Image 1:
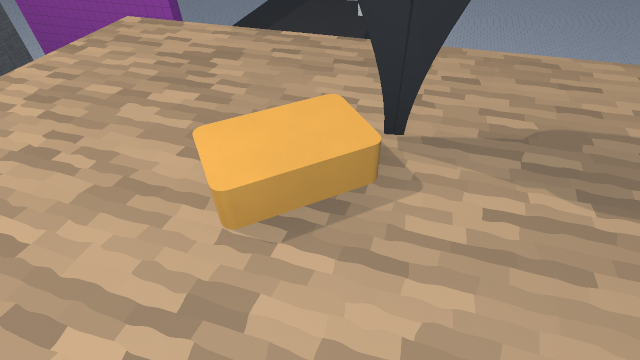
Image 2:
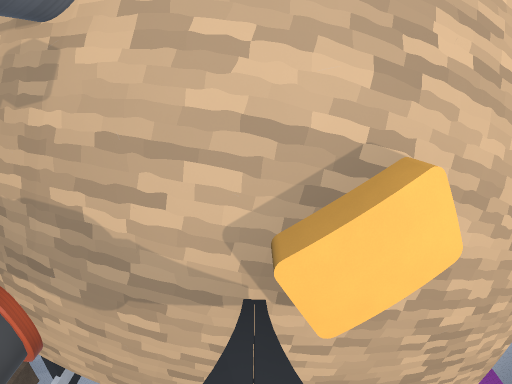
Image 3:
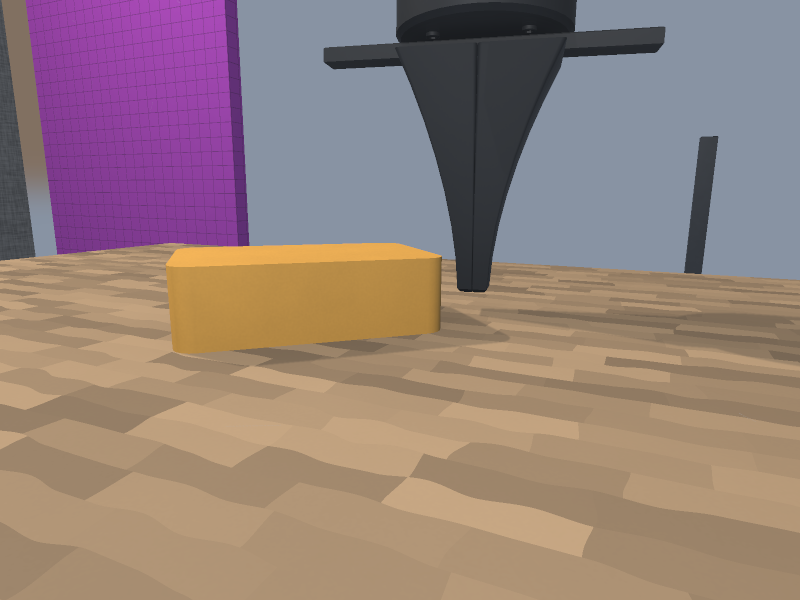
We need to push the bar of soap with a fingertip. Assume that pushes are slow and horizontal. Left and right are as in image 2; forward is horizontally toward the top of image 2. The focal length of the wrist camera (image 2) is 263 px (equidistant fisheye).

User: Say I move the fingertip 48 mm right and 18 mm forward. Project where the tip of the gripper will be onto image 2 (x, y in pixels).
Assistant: (345, 276)

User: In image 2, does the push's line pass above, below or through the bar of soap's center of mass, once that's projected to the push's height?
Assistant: Below it

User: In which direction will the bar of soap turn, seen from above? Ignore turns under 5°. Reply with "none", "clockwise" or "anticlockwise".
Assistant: anticlockwise
